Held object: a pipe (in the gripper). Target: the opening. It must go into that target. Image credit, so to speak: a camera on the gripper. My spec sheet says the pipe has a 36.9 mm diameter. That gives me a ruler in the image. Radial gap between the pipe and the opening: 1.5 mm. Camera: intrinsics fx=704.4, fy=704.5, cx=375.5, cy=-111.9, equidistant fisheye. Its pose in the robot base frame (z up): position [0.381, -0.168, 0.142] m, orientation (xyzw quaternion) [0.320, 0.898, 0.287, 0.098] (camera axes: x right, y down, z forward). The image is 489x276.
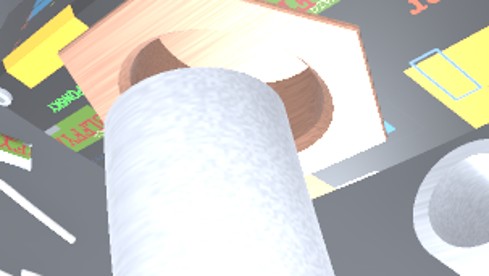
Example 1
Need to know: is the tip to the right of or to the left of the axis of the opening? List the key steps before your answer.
Tip at [196, 130], opening at [224, 103]
Gap along the axis ≈ 5.5 mm
Pushed straight in, it lands at [200, 109]
Its miss has a component of 22.7 px to the left
Scale that way ≈ 4.96 px/mm
Offset = 22.7 / 4.96 = 4.6 mm
So: left
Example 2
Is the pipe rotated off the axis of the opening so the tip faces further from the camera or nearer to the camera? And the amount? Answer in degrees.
further, 7 deg
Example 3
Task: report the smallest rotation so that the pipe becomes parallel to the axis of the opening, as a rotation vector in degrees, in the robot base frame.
[9, 14, 0]
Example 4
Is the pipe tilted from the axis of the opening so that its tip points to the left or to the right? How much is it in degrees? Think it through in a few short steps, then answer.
Tip at [196, 130]
30 mm back along its center line: [219, 261]
If it were straight, that would be at [171, 266]
The difference has a component of 46.4 px to the right
At about 5.81 px/mm, that's 46.4 / 5.81 = 8.0 mm
Its rear end leans asin(8.0 / 30) = 15° that way, so its tip points to the left
So: left, 15 deg
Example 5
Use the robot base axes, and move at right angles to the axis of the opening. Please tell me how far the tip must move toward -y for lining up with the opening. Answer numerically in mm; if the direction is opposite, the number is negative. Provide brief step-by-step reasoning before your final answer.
Move to the right ≈ 4.6 mm, along [-0.57, 0.82, 0.00]
Move further from the camera ≈ -3.5 mm, along [0.82, 0.57, 0.00]
y: 4.6 × 0.82 + -3.5 × 0.57 = 1.8 mm
So: -1.8
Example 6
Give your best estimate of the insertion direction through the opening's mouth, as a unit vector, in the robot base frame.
[0.00, 0.00, -1.00]
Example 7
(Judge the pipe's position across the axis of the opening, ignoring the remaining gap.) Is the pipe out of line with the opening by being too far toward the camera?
No
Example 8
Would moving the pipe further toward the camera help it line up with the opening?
Yes
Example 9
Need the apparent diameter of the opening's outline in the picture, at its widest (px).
198 px
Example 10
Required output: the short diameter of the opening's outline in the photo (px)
116 px
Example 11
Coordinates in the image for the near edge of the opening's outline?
[237, 40]
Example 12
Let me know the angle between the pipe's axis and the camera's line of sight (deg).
51 deg
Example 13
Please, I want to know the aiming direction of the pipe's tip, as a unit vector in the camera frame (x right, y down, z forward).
[-0.29, -0.52, 0.80]
